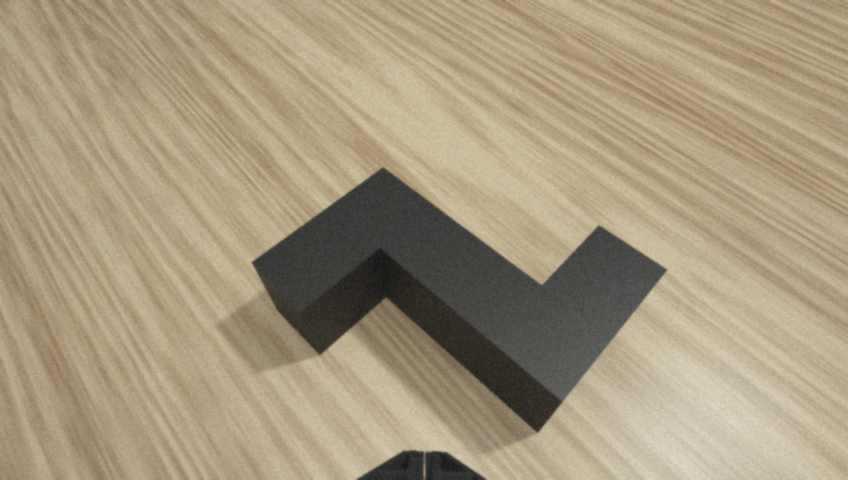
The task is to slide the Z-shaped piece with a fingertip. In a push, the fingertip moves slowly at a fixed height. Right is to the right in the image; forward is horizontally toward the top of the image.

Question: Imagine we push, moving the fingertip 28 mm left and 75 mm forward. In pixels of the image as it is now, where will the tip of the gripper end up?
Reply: (343, 229)

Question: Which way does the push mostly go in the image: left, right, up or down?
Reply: up

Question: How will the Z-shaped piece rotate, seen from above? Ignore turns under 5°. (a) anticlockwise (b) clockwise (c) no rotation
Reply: b
